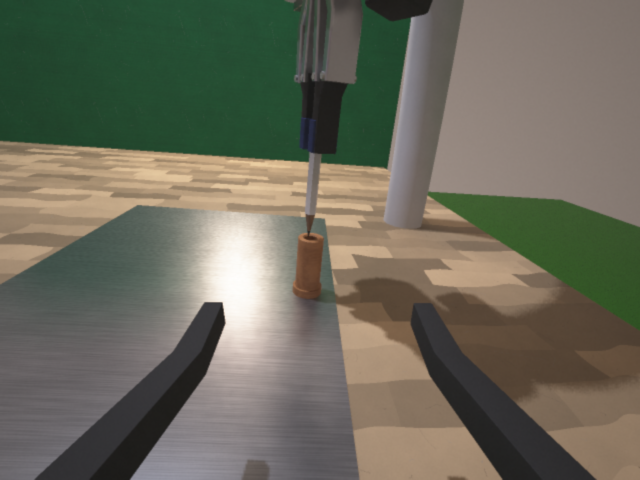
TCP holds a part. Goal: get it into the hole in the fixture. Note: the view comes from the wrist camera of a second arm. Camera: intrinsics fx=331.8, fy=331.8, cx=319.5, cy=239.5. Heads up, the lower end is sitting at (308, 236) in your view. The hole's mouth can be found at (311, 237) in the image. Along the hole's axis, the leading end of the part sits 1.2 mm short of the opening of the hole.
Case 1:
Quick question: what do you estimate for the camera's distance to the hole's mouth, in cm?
28.0 cm
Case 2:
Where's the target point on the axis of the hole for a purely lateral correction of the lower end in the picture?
(311, 236)
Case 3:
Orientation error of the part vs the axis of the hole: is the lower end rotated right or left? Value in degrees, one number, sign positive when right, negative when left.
-1
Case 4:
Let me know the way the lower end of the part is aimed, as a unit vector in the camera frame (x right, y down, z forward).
[-0.10, 0.92, 0.37]
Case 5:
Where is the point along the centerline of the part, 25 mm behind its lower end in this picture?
(310, 207)
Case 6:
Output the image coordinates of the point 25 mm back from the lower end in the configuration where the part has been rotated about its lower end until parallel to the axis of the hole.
(310, 207)
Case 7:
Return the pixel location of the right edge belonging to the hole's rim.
(318, 237)
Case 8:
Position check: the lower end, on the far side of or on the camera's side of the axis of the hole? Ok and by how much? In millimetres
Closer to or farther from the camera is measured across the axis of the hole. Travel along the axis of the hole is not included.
Unclear from this view: probably between 5.0 mm to the camera's side and 5.0 mm to the far side. A closer look or another angle would help.
